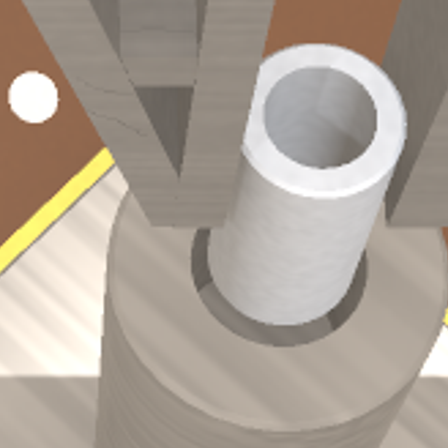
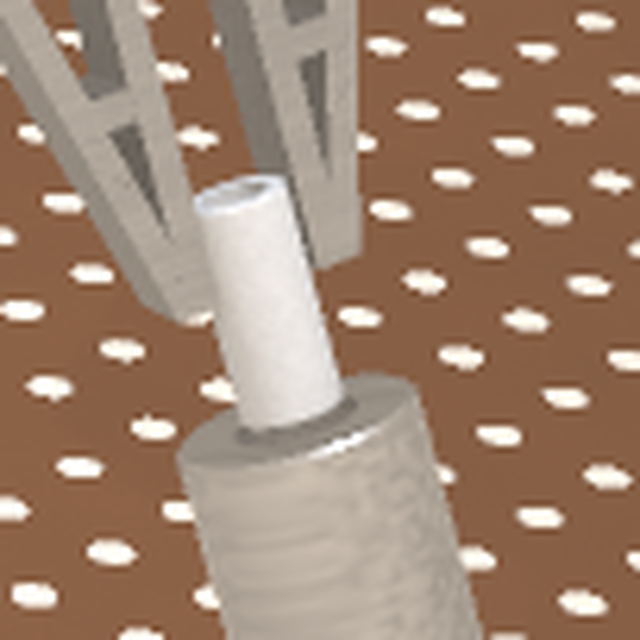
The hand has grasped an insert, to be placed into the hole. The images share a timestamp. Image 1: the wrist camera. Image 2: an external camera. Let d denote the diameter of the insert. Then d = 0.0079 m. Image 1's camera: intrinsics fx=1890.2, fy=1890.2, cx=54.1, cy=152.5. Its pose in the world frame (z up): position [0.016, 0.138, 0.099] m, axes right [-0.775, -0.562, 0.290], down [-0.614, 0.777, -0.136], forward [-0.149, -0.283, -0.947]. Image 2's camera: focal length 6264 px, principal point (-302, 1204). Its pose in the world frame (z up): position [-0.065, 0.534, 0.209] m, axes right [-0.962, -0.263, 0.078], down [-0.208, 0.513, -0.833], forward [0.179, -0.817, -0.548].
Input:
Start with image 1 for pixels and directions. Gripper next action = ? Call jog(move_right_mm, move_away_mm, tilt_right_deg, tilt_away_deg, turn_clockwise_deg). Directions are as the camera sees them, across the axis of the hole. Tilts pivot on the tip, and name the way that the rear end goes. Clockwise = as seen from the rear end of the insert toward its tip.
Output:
jog(0.0, 0.0, 0, 0, 0)
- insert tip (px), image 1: (281, 256)
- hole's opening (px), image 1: (279, 263)
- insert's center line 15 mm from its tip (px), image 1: (314, 136)
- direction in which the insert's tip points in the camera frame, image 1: [0.00, 0.42, 0.91]
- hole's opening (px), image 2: (295, 420)
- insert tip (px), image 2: (292, 407)
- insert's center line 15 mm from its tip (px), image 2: (240, 220)
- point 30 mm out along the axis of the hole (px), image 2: (191, 40)
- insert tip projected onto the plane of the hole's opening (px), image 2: (295, 420)
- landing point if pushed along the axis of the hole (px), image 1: (279, 263)
